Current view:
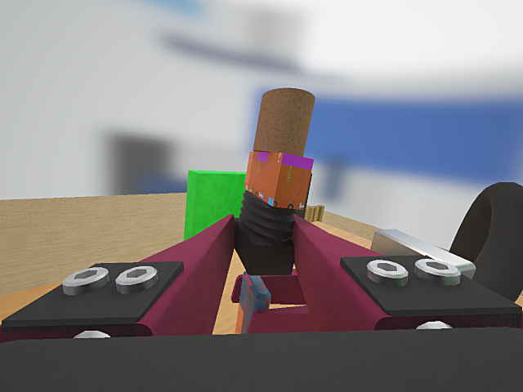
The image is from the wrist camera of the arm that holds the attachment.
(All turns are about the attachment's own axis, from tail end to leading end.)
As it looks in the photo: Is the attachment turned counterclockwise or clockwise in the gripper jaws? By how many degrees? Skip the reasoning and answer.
Counterclockwise, 19.0°
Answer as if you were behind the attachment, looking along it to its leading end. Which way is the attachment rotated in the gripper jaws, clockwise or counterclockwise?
Counterclockwise
